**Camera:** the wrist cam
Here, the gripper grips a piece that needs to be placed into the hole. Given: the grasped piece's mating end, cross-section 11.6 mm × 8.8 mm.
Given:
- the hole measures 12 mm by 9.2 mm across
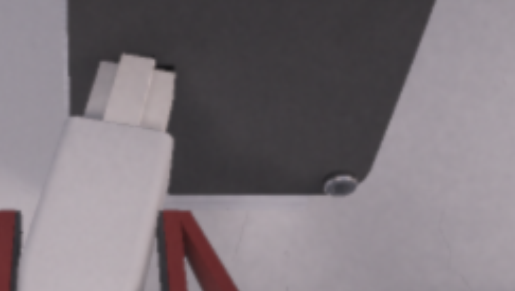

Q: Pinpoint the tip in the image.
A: [137, 81]
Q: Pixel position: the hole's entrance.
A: [136, 79]
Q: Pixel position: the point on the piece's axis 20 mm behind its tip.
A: [111, 176]
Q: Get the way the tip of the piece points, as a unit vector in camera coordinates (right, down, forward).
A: [0.22, -0.80, 0.56]
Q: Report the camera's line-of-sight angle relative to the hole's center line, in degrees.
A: 48.8°
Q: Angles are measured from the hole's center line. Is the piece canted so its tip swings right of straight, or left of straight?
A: Right
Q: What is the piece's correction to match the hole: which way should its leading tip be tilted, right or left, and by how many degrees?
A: Left, 12.3 degrees
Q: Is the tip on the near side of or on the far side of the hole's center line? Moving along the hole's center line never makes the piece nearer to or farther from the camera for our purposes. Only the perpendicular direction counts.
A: Near side
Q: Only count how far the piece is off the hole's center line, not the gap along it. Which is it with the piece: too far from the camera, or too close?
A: Too close to the camera, 4 mm.
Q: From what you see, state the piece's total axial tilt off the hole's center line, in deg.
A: 13.4°
